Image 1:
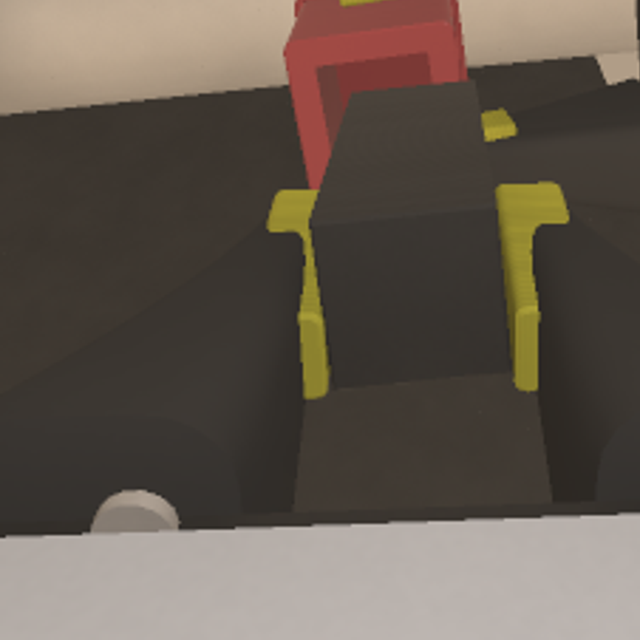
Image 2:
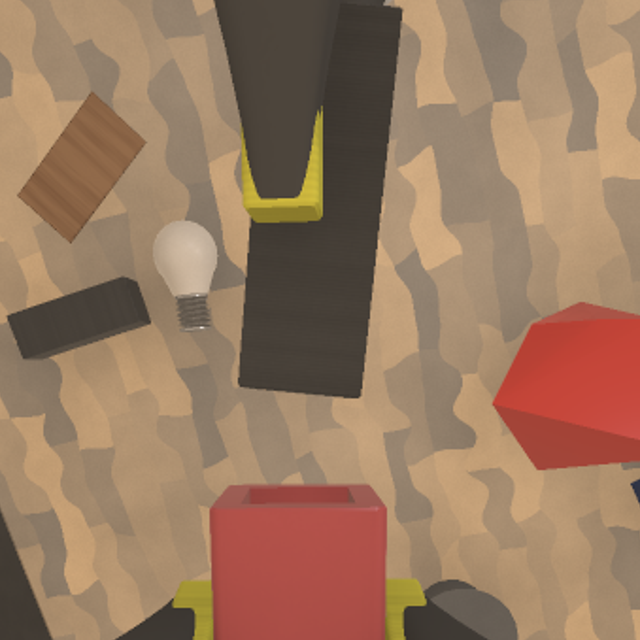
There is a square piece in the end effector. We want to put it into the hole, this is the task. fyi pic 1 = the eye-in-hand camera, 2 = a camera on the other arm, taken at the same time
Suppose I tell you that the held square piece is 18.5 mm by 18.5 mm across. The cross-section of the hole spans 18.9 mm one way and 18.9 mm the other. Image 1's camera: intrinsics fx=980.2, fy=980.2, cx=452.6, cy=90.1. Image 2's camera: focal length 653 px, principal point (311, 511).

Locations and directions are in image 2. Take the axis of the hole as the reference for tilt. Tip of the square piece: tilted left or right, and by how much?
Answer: Left by 6°
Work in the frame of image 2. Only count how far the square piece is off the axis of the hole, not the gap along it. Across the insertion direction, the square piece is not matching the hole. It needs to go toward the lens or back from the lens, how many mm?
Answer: Back from the lens, 7 mm.
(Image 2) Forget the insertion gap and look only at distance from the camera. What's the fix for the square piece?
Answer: Move it away from the camera.
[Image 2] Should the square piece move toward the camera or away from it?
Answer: away
